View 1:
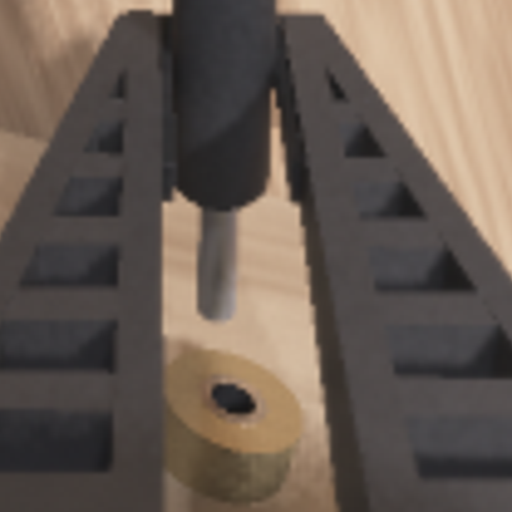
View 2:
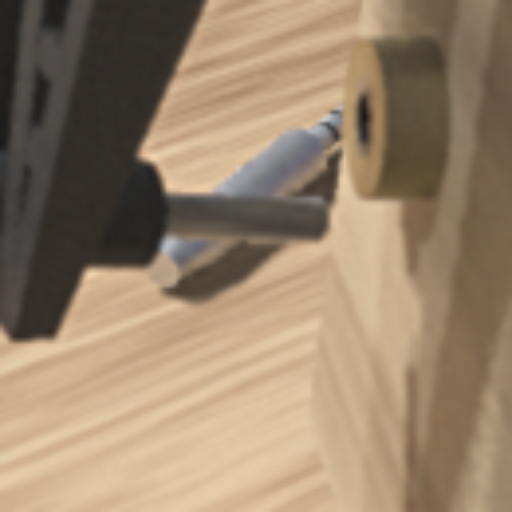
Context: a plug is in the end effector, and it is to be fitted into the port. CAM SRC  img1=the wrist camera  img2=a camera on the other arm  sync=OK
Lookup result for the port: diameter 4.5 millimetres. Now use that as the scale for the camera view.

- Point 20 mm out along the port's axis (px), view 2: (132, 121)
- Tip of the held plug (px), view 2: (322, 220)
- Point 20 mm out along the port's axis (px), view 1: (293, 220)
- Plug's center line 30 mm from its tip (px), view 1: (223, 75)
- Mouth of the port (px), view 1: (233, 399)
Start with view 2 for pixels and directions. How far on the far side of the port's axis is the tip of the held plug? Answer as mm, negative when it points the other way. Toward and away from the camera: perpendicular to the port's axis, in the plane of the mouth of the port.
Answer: 2.9
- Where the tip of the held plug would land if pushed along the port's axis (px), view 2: (355, 219)
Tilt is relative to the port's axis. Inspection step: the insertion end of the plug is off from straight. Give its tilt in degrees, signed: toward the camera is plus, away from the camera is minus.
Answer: -19°
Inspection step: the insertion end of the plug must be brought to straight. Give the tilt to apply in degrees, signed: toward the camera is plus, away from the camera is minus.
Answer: 19°
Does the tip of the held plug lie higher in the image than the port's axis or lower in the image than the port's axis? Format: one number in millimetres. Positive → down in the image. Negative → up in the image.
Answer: 8.7
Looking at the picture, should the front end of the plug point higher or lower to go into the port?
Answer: higher
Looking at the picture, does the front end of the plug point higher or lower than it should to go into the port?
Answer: lower
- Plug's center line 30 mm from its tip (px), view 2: (12, 209)
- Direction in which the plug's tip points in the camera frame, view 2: [0.91, 0.02, 0.41]
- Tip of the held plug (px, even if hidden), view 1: (216, 311)
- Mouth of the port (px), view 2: (363, 118)
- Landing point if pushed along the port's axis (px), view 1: (208, 335)
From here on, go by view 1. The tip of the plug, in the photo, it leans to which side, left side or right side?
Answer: right
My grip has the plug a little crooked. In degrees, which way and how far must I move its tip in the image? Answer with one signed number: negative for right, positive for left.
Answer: 11°
